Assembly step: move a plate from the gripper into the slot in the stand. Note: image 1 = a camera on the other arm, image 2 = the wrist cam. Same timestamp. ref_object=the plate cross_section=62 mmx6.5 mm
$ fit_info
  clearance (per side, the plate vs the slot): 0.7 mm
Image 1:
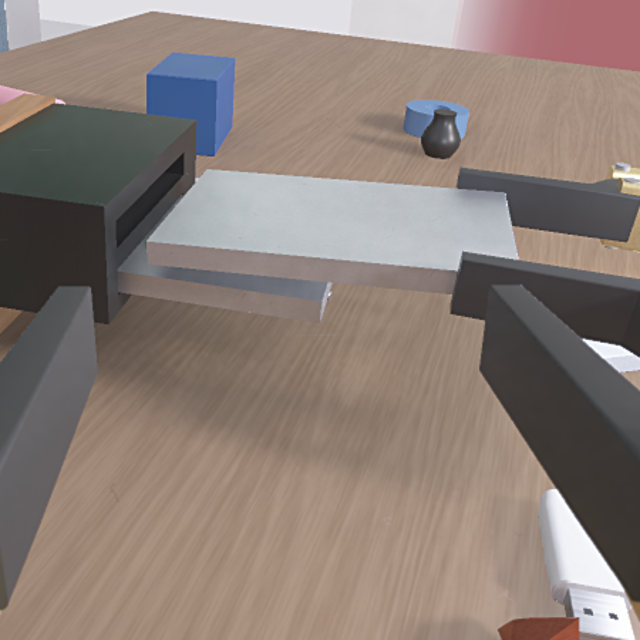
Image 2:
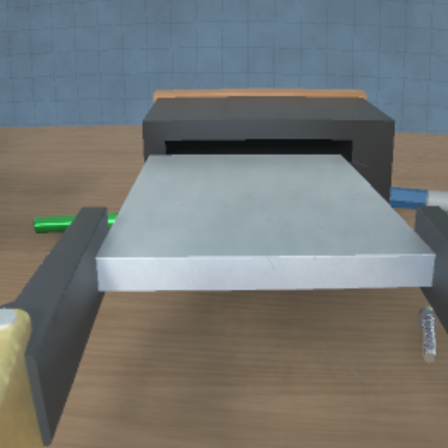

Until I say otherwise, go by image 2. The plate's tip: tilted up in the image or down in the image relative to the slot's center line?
down
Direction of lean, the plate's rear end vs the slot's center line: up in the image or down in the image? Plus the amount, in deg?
2.7 degrees up
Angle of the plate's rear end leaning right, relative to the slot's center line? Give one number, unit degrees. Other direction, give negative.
0.4
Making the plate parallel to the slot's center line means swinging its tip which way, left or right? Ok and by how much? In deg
0.4 degrees right
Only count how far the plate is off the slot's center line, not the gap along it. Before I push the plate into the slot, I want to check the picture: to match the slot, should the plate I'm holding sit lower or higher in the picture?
higher
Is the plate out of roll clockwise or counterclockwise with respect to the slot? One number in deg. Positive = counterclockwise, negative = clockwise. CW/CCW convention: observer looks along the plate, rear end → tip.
-0.4
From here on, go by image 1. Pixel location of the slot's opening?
[153, 195]
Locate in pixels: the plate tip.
[179, 211]
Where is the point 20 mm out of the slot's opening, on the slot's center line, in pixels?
[218, 203]
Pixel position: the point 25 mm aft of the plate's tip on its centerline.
[262, 218]
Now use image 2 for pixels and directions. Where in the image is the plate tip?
[245, 164]
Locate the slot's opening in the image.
[259, 150]
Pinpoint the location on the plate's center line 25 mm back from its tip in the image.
[249, 182]
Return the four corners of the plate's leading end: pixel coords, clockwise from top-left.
[149, 155], [340, 154], [339, 173], [150, 174]
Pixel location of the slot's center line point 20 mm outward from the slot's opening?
[263, 166]
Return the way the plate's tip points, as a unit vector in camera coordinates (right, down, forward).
[-0.03, -0.33, 0.94]
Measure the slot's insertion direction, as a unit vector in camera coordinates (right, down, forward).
[-0.03, -0.37, 0.93]
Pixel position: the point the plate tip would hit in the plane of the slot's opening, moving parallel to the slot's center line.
[244, 156]
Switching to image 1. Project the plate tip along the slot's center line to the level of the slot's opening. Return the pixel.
[148, 207]
